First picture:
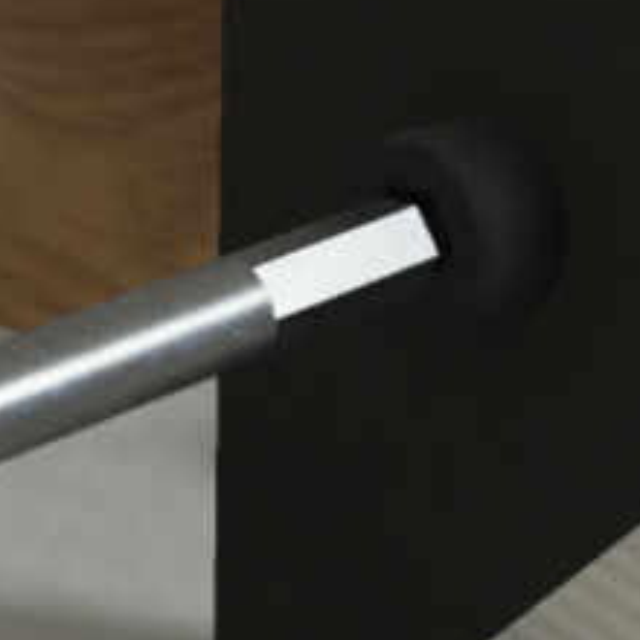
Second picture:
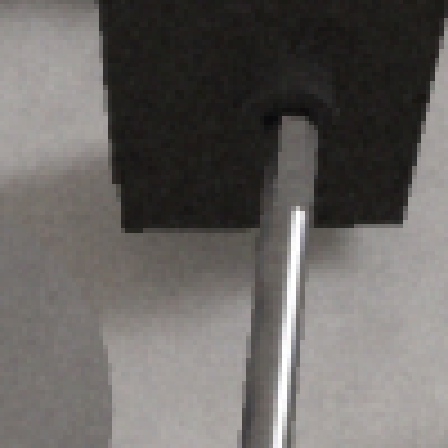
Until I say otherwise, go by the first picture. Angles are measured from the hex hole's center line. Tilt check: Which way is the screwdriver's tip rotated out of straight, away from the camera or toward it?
The tip is rotated 10° toward the camera.
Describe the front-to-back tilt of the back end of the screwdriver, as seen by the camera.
Leaning away from the camera
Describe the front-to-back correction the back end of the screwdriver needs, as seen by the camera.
Leaning toward the camera
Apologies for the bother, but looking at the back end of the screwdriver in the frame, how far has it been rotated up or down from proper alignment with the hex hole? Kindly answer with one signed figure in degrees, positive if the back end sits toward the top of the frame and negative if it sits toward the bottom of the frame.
-6°
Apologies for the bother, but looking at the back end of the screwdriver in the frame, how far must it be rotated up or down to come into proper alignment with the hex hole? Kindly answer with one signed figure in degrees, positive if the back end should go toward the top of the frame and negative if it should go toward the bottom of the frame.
+6°
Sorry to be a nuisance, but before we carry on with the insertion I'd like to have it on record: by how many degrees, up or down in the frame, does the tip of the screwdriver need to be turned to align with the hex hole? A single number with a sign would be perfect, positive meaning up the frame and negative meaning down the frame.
-6°
